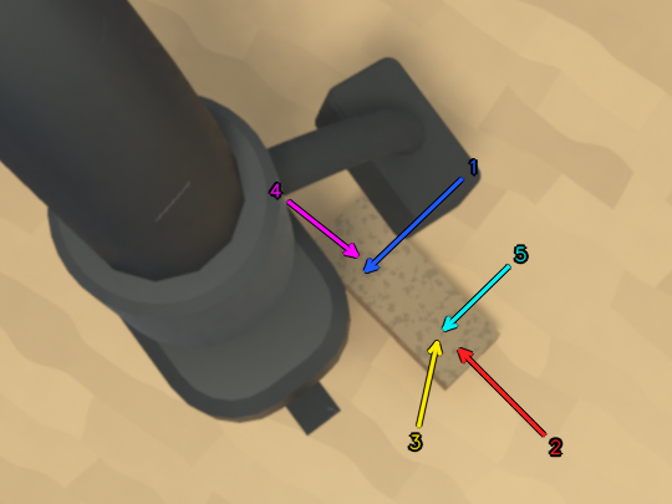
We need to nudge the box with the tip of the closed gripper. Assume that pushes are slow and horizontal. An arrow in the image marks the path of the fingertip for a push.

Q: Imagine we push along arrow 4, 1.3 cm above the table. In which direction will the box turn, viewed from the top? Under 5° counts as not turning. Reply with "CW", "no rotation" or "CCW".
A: no rotation
